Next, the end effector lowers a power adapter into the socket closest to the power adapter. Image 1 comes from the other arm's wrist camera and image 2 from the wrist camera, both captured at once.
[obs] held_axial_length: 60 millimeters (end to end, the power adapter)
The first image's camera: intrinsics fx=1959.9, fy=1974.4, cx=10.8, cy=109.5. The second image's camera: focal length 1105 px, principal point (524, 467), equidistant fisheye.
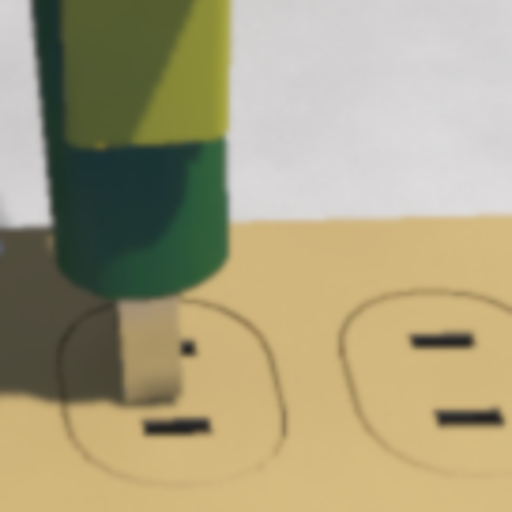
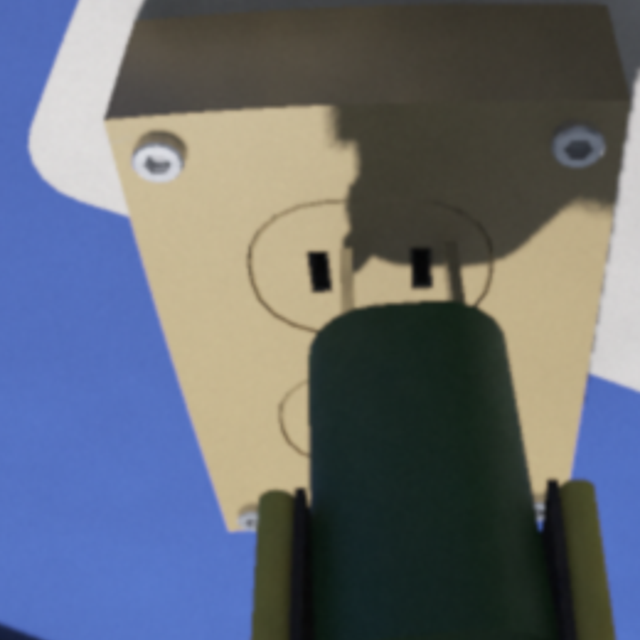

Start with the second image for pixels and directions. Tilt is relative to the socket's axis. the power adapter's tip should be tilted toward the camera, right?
yes
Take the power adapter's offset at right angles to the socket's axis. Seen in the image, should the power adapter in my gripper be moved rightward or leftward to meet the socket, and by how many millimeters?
Leftward, 3.5 mm
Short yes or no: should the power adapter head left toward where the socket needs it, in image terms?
Yes
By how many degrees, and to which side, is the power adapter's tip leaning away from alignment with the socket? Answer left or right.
3 degrees, left
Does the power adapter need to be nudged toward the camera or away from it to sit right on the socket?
Away from it
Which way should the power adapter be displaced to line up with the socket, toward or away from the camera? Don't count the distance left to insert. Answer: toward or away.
away
